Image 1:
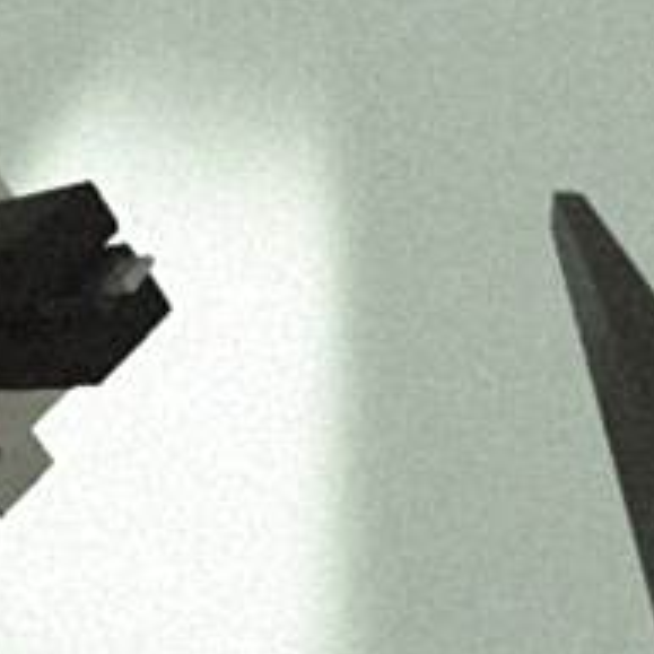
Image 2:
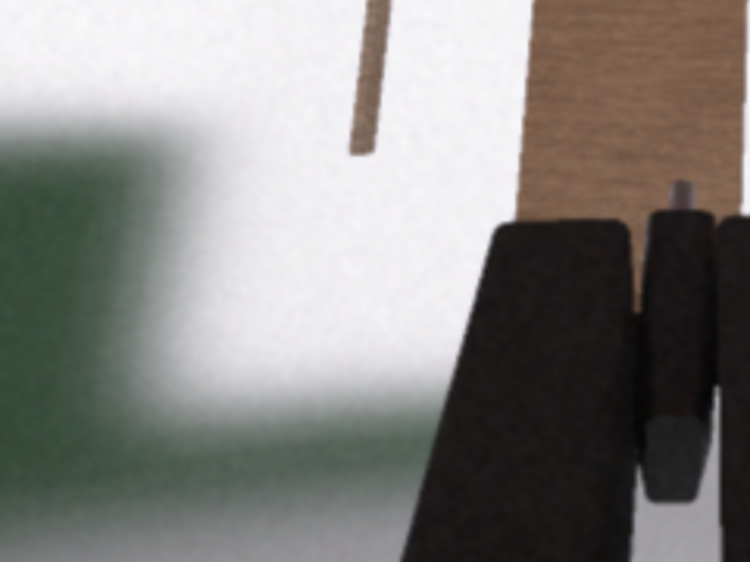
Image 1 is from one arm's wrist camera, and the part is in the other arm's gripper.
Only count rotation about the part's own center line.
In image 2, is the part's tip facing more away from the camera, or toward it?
away
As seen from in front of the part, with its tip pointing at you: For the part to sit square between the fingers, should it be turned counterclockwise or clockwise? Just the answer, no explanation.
clockwise
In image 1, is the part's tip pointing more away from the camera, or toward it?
toward
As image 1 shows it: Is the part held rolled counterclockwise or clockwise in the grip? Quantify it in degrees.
counterclockwise, 4 degrees
